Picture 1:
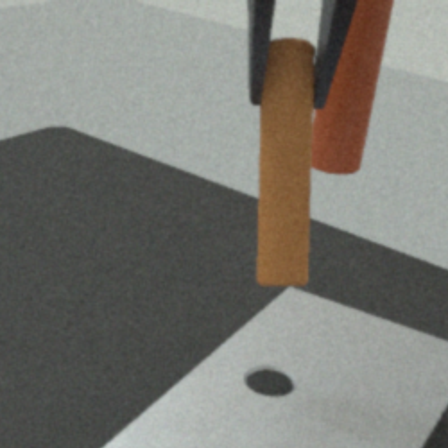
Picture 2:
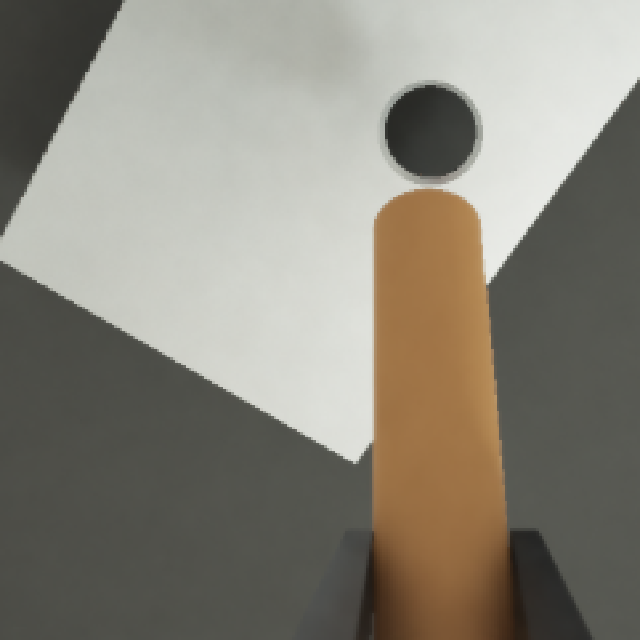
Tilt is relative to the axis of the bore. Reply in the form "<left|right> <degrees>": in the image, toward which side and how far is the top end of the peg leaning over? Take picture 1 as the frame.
left 7.4

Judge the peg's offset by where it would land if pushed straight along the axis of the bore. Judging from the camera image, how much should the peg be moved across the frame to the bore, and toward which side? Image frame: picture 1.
1 mm toward the right

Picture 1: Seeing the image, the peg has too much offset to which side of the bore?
The left

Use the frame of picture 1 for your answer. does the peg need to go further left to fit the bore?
no

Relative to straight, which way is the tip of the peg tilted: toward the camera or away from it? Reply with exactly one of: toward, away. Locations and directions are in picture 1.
toward

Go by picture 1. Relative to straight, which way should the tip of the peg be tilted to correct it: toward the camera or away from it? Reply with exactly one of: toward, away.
away

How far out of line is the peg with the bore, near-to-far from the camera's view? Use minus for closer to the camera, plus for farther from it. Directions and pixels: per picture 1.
+7 mm
